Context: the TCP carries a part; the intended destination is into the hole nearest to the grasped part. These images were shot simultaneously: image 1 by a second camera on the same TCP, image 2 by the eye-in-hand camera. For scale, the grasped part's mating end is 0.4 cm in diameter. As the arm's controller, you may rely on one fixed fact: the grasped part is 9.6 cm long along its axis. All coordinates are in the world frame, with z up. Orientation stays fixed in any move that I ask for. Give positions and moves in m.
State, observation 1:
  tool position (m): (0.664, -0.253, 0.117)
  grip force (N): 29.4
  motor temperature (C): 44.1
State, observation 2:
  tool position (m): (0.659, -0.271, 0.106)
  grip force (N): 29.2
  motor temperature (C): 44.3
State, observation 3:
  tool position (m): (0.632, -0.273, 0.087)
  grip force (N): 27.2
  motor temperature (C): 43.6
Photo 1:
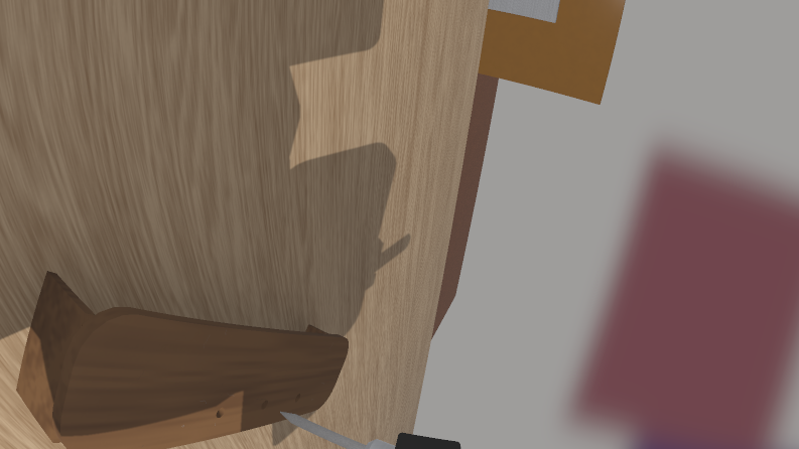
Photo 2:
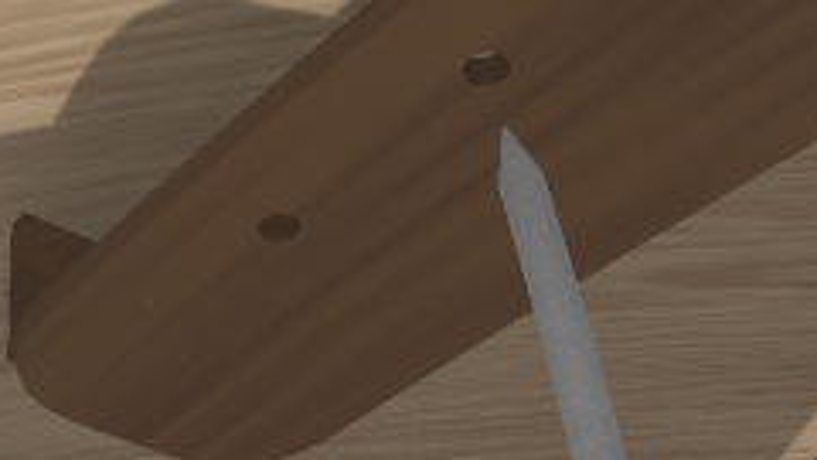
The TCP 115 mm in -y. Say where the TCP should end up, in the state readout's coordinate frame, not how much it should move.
(0.632, -0.388, 0.087)
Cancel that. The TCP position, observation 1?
(0.664, -0.253, 0.117)
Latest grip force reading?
27.2 N
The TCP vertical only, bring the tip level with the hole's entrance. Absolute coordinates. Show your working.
Now at (0.632, -0.273, 0.087)
Move by (0.000, 0.000, -0.007)
x: 0.632 + 0.000 = 0.632
y: -0.273 + 0.000 = -0.273
z: 0.087 - 0.007 = 0.080
=> (0.632, -0.273, 0.080)
